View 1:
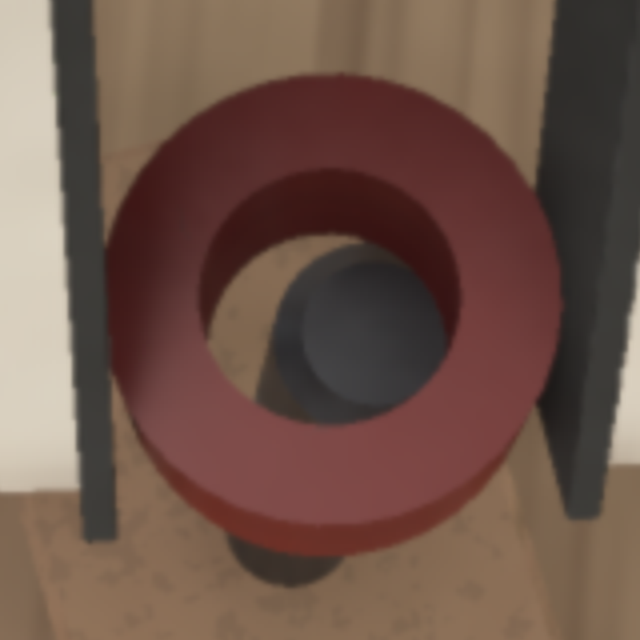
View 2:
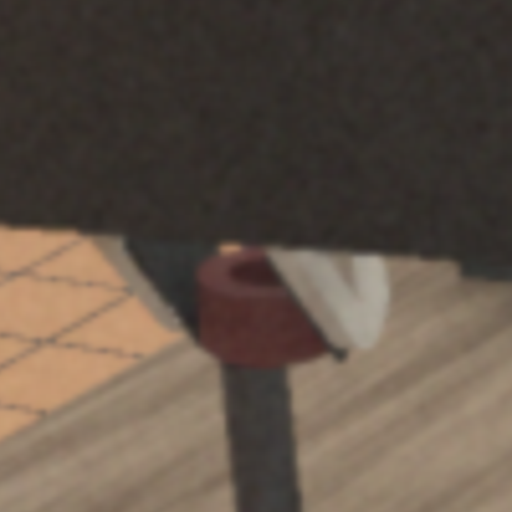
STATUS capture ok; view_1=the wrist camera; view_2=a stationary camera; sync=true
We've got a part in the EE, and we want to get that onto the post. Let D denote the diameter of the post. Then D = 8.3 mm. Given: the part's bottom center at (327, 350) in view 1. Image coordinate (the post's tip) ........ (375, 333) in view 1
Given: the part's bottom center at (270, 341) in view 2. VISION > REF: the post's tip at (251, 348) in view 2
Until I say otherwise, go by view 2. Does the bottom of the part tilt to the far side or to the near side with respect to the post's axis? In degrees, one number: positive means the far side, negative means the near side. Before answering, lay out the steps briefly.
Bottom at (270, 341)
10 mm back along its center line: (267, 263)
If it were straight, that would be at (262, 262)
The difference has a component of 1.0 px to the near side
At about 2.73 px/mm, that's 1.0 / 2.73 = 0.4 mm
Its upper end leans asin(0.4 / 10) = 2° that way, so its bottom points to the far side
=> 2

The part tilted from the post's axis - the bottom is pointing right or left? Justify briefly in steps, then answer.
Bottom at (270, 341)
10 mm back along its center line: (267, 263)
If it were straight, that would be at (262, 262)
The difference has a component of 5.6 px right
At about 8.4 px/mm, that's 5.6 / 8.4 = 0.7 mm
Its upper end leans asin(0.7 / 10) = 4° that way, so its bottom points left
=> Left

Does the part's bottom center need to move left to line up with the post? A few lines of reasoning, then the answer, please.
Bottom at (270, 341), post at (251, 348)
Gap along the axis ≈ 0.8 mm
Pushed straight on, it lands at (270, 347)
Its miss has a component of 18.8 px right
Scale that way ≈ 8.34 px/mm
Offset = 18.8 / 8.34 = 2.3 mm
=> Yes
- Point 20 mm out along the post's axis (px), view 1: (441, 187)
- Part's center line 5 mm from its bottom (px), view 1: (328, 321)
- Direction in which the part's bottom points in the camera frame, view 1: [0.01, 0.12, 0.99]
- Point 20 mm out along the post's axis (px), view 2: (235, 190)
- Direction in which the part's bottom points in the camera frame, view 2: [0.05, 0.95, 0.30]
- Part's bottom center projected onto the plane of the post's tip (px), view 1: (325, 355)

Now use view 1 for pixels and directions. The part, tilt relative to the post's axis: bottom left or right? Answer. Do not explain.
Right

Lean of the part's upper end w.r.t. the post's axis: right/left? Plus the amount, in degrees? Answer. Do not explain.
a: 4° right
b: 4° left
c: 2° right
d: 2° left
b

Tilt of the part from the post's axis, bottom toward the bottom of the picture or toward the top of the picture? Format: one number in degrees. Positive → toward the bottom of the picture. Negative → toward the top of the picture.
0
